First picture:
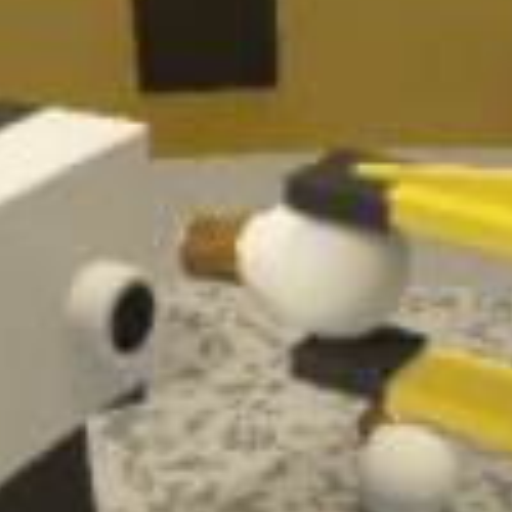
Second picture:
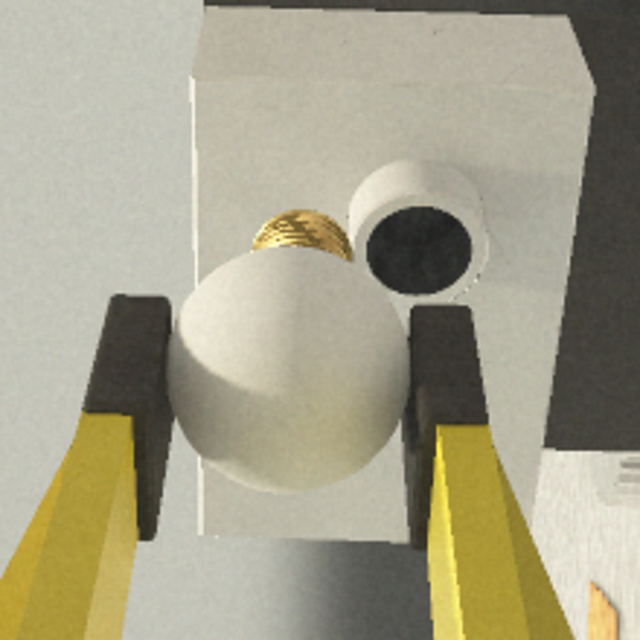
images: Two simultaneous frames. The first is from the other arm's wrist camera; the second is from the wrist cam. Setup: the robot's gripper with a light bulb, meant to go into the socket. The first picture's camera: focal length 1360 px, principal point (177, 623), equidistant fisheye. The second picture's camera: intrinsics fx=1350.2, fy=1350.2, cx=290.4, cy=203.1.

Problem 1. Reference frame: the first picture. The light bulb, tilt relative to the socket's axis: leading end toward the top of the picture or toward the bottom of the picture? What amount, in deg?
down, 5.5°

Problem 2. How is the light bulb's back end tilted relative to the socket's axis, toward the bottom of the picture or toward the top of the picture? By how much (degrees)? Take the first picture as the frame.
up, 5.5°

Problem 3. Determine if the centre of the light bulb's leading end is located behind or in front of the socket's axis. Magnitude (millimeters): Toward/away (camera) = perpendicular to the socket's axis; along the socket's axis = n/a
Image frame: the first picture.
in front, 2.6 mm

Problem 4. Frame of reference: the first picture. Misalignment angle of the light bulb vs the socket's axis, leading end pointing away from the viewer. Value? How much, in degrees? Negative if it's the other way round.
-4.9

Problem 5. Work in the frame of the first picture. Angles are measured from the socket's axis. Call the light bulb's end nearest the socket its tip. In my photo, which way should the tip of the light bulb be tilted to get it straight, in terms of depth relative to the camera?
Away from the camera
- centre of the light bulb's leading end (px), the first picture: (193, 243)
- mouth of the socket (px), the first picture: (132, 318)
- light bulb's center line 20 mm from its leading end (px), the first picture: (301, 258)
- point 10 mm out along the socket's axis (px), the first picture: (179, 331)
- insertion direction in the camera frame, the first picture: [-0.81, -0.34, 0.48]
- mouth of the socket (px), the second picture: (419, 251)
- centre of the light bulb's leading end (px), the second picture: (302, 253)
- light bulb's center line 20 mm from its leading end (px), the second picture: (292, 336)
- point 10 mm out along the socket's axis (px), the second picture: (423, 297)
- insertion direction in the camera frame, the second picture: [0.03, -0.50, 0.87]
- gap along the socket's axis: 10.0 mm
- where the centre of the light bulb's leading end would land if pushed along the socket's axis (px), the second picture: (304, 209)
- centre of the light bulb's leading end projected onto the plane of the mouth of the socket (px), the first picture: (145, 232)
